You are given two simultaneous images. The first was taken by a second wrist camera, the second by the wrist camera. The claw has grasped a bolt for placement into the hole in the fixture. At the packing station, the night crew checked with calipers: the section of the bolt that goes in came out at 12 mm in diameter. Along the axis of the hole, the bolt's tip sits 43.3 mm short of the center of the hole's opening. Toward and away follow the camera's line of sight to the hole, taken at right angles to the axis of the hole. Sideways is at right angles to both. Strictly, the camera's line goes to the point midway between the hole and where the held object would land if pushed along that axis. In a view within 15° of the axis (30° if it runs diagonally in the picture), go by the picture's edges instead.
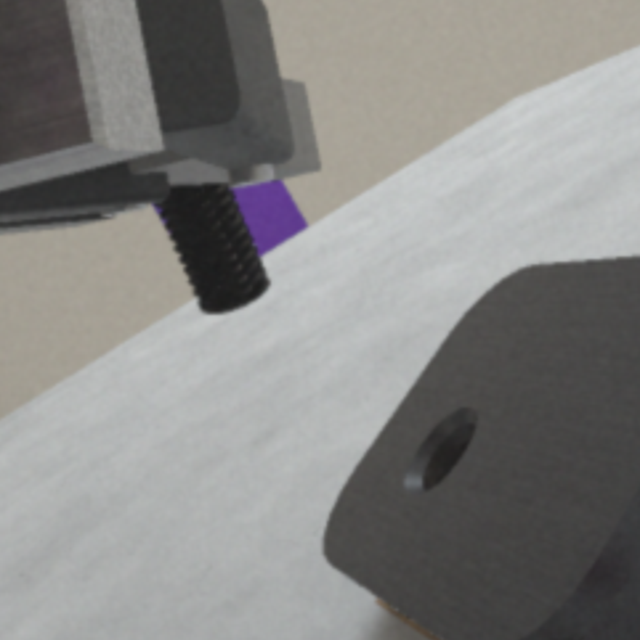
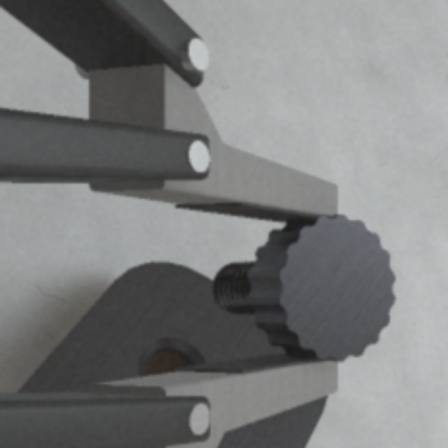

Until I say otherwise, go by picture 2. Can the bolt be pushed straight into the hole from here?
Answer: No. Swing the bolt's rear end 25° to the left and 15° away from the viewer, pivoting on its leading end. Move the bolt 1.3 mm to the right and 1.0 mm away from the viewer. Then push it straight in.
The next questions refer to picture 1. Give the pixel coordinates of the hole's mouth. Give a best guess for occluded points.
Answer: (440, 450)
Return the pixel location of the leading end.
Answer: (236, 296)
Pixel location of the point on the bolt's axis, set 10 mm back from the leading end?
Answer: (212, 240)
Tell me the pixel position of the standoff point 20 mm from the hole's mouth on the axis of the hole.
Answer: (351, 378)
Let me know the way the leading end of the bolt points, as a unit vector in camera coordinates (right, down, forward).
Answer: [0.29, 0.90, 0.32]
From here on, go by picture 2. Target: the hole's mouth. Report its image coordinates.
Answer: (173, 368)
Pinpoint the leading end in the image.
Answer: (234, 288)
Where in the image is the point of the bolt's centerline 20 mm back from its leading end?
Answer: (289, 288)
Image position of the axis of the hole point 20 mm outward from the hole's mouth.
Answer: (202, 334)
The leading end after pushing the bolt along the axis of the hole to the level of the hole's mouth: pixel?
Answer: (167, 367)
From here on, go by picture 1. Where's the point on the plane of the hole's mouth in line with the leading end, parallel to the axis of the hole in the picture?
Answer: (438, 457)
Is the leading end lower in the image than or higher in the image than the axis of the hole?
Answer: lower
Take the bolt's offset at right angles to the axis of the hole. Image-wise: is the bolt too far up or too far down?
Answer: Too far down
